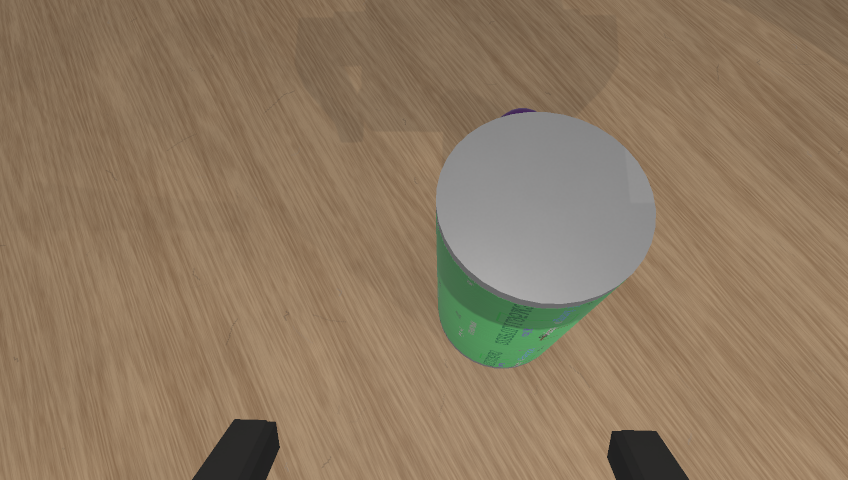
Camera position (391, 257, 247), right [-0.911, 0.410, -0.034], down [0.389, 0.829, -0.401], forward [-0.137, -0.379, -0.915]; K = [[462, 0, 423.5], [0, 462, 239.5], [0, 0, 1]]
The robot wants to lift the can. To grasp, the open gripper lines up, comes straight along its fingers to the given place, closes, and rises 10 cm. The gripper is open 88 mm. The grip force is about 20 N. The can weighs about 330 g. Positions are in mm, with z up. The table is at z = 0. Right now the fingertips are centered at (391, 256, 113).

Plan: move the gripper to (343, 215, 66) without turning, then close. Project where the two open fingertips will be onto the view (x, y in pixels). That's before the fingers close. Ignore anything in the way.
(396, 286) and (614, 289)

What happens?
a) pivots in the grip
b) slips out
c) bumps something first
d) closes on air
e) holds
e
